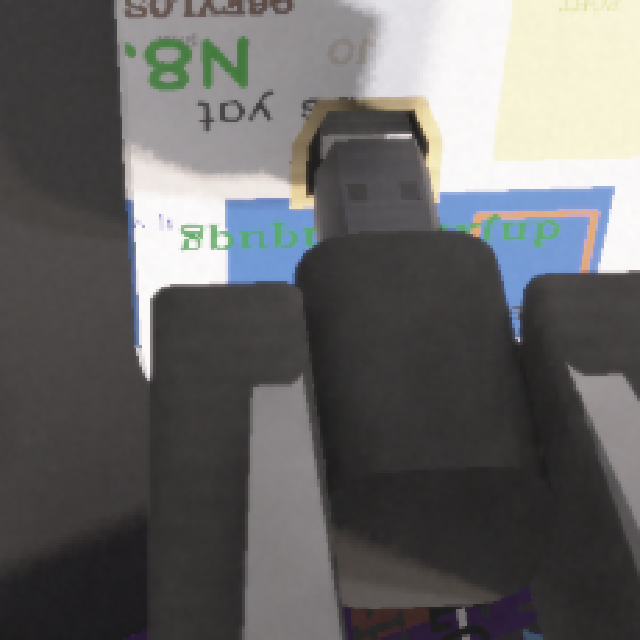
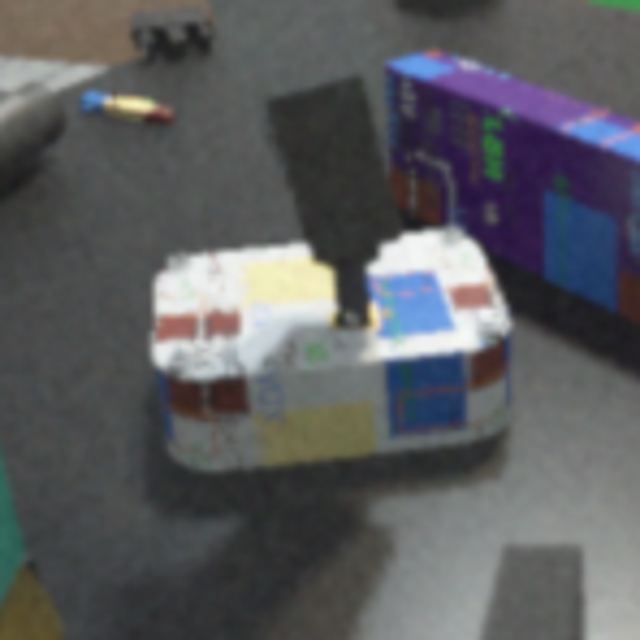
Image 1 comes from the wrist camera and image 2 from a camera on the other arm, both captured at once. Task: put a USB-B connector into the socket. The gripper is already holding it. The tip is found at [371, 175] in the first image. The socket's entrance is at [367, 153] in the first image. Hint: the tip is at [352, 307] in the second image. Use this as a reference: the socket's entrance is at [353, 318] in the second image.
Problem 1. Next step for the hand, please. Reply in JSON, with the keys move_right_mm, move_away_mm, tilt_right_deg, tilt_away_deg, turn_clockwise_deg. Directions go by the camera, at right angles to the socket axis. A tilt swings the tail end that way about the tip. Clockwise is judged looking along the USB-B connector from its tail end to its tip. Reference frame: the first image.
{"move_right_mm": 0.0, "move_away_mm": 0.0, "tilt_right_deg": 0, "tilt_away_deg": 0, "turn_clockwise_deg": 0}
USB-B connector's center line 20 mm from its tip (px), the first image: [407, 390]
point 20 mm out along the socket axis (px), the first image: [401, 360]
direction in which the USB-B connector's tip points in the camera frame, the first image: [-0.05, -0.67, 0.74]
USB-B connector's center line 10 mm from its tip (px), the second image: [349, 263]
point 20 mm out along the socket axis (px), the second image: [346, 229]
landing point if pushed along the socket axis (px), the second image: [353, 318]
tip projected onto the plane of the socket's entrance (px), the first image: [367, 153]
